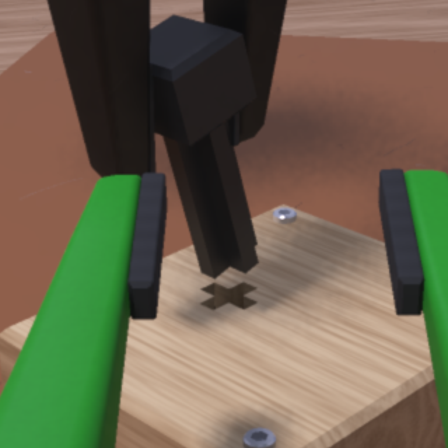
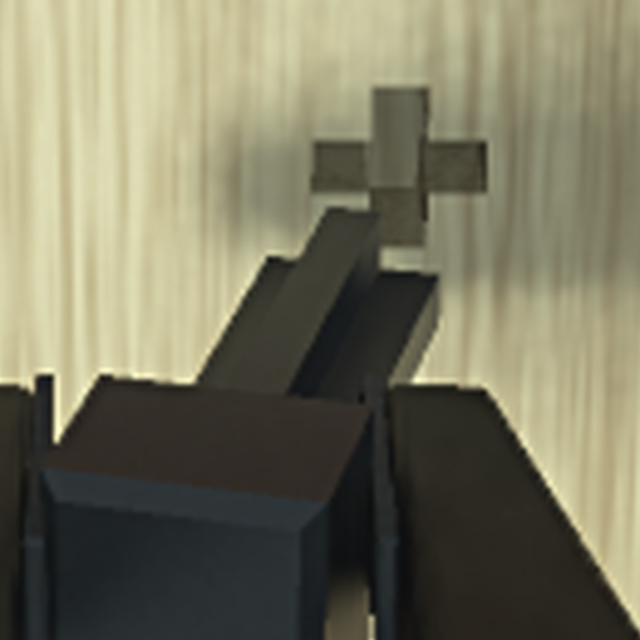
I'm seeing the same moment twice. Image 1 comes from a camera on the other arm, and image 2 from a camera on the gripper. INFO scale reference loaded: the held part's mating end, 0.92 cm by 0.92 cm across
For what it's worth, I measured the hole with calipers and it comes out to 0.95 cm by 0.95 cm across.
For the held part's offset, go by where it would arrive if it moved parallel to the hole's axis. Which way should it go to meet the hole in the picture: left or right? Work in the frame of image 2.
Right
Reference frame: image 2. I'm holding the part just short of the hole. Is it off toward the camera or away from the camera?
It's off away from the camera.
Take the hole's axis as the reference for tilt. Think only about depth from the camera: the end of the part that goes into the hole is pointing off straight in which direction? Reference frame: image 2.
Away from the camera
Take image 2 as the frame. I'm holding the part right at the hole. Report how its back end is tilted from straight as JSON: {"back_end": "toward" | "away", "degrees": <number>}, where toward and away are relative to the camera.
{"back_end": "toward", "degrees": 2.1}
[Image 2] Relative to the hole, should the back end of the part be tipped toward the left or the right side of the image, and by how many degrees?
Toward the right side, 14.7 degrees
